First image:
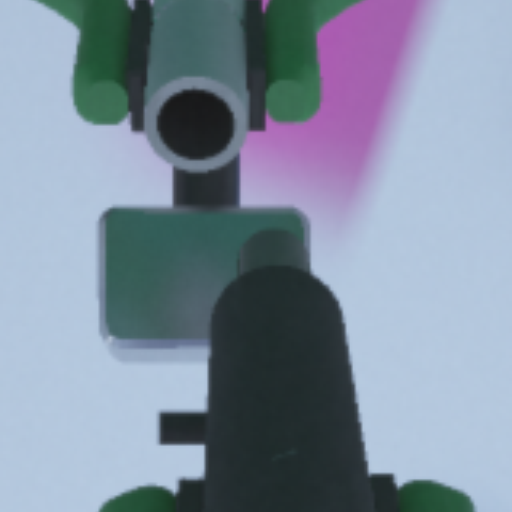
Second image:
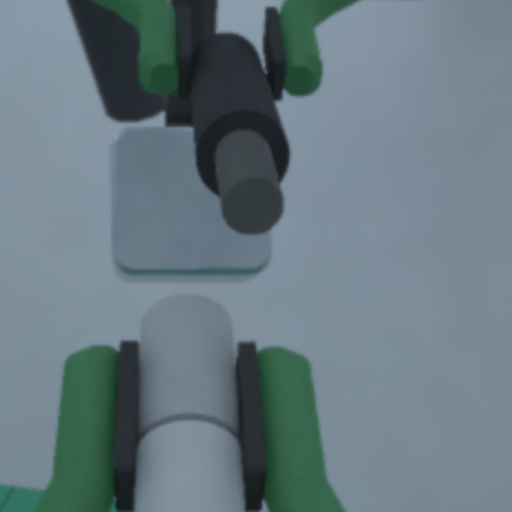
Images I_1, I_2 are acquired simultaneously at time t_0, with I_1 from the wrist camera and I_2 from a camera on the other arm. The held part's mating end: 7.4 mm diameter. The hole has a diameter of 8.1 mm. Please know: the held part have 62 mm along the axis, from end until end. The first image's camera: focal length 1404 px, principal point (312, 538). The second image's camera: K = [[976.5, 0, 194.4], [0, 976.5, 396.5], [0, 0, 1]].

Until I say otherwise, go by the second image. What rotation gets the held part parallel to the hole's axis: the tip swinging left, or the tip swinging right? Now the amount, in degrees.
left, 1°
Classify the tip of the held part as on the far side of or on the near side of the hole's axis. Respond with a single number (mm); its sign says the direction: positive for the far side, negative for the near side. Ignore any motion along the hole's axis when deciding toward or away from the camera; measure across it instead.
-9.0
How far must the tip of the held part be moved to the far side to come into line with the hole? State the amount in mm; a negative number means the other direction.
+9.0
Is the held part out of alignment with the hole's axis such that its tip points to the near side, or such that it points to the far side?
near side
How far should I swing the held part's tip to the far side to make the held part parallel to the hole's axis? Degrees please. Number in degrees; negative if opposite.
+13
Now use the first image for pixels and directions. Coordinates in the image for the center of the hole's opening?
(196, 125)
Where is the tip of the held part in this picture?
(273, 261)
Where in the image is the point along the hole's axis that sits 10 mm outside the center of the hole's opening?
(194, 176)
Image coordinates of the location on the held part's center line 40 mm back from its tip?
(284, 443)
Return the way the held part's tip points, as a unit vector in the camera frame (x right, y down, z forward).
[-0.05, -0.53, 0.85]
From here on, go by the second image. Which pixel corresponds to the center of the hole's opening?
(186, 329)
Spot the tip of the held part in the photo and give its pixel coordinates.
(253, 207)
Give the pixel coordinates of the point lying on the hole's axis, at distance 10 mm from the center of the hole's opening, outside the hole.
(185, 274)
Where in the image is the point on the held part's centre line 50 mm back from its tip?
(229, 89)
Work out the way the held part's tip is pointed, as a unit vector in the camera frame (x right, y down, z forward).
[0.03, 0.54, -0.84]
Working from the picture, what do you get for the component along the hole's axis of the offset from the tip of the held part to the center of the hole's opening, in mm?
10.6 mm
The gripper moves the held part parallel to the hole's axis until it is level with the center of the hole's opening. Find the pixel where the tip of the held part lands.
(258, 263)
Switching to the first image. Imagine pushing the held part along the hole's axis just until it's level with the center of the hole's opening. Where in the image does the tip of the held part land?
(270, 206)
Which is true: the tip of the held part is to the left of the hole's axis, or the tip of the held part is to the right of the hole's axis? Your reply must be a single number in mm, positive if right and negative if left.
+7.8
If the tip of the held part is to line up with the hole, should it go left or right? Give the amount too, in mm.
left, 7.8 mm
